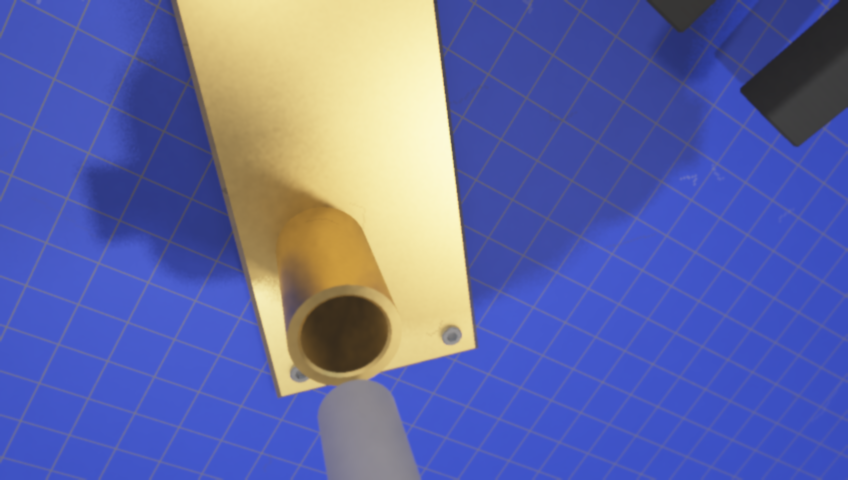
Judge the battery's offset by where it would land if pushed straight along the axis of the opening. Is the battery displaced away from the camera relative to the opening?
Yes
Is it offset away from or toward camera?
Away
